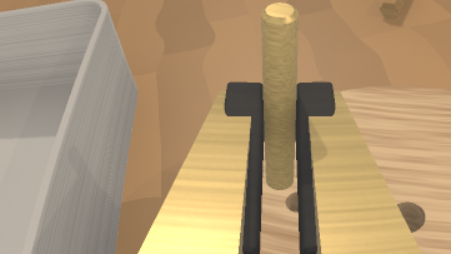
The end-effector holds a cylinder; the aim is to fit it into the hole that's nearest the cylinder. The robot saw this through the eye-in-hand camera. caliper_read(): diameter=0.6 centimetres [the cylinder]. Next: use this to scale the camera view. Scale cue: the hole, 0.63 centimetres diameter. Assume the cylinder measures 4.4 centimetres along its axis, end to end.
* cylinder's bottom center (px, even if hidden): (279, 181)
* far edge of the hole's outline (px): (296, 191)
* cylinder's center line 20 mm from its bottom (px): (279, 118)
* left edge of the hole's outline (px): (285, 204)
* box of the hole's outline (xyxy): [285, 191, 311, 212]
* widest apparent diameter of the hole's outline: 26 px
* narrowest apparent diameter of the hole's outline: 21 px
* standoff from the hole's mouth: 13.7 mm
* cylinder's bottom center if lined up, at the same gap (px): (292, 168)
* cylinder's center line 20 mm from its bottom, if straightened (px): (266, 119)
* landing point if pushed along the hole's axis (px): (287, 213)
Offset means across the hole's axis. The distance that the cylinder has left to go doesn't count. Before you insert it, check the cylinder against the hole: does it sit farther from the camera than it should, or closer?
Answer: Closer
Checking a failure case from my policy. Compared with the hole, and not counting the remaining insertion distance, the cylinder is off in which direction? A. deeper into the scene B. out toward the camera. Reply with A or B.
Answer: B
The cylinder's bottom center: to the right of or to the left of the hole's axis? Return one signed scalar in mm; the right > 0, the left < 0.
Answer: -3.3
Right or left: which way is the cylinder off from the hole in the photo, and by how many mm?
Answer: Left, 3.3 mm
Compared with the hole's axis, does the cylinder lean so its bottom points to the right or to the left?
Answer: left
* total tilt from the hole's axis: 7.3°
